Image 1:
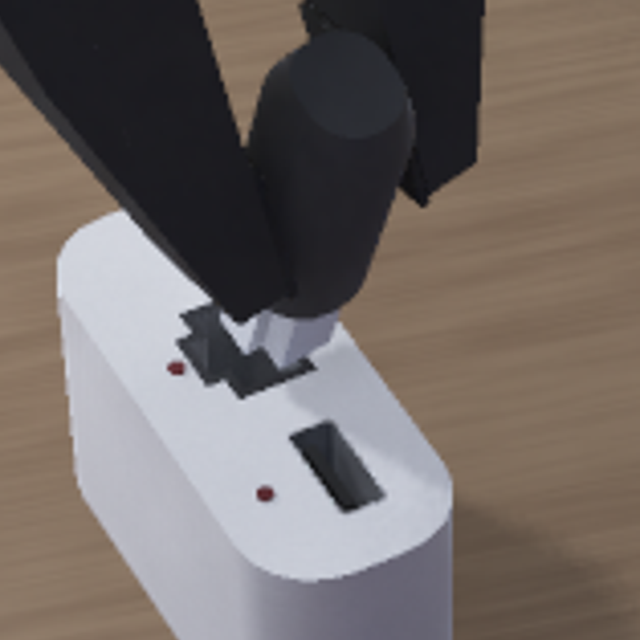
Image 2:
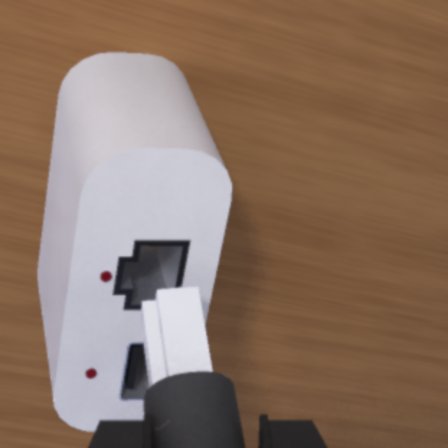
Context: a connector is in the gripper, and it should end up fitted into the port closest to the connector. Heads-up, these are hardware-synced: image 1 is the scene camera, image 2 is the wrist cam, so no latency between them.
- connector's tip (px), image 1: (274,314)
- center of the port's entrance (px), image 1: (247,342)
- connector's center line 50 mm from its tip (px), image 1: (344,94)
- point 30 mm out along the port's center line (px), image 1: (236,141)
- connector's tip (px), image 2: (174,305)
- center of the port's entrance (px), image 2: (156,275)
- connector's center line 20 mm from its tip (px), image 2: (192,425)
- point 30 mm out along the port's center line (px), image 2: (196,411)
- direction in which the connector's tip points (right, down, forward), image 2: [-0.12, -0.72, 0.68]
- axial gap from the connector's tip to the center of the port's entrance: 5.0 mm
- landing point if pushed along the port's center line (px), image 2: (168,285)
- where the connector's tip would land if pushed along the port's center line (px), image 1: (275,346)
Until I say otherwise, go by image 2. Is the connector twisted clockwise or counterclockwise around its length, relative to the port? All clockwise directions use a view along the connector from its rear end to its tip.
counterclockwise
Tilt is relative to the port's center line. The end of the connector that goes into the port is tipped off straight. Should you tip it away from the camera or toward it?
away
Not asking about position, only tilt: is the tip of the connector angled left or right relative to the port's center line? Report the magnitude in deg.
right, 7 degrees
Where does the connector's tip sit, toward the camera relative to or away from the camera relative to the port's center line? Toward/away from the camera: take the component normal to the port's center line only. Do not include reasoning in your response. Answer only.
away
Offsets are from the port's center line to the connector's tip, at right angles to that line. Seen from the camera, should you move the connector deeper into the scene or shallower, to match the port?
Shallower
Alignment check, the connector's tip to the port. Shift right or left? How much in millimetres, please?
left, 1.5 mm
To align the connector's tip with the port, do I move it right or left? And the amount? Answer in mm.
left, 1.5 mm
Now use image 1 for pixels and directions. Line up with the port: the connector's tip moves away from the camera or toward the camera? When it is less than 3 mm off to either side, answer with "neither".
neither
